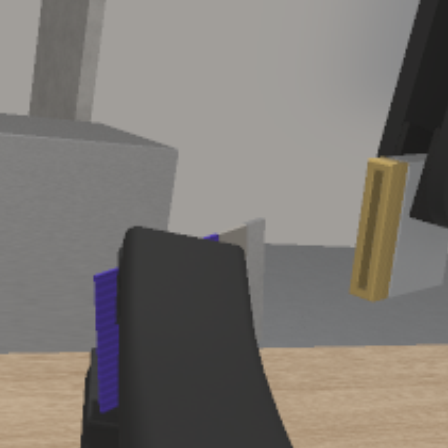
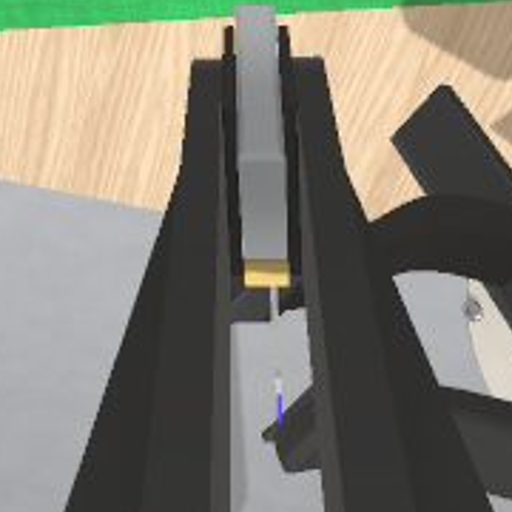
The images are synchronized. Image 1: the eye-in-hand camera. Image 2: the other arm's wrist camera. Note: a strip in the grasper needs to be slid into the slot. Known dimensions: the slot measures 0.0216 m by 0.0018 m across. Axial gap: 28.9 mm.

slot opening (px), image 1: (369, 231)
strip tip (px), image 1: (261, 280)
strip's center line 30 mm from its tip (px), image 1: (115, 339)
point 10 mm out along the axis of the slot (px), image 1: (334, 237)
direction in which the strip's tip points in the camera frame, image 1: [0.74, -0.25, 0.62]
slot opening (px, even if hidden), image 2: (263, 199)
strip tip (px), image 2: (273, 293)
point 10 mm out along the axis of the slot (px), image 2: (265, 245)
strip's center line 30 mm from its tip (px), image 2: (277, 371)
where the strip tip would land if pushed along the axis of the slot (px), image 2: (269, 169)
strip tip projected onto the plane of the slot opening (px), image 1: (369, 258)

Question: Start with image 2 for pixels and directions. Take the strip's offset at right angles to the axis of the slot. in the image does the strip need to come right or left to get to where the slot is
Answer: left

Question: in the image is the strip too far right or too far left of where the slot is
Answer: too far right

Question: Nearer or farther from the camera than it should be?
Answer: farther

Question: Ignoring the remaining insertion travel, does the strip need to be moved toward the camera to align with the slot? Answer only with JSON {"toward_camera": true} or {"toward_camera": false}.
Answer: {"toward_camera": true}

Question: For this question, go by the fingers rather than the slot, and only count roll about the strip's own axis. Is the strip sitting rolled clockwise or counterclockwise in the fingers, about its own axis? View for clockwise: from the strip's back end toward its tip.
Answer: counterclockwise

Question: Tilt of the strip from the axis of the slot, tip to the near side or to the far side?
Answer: near side

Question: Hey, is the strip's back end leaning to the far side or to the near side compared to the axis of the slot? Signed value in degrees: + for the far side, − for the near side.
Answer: 8.2
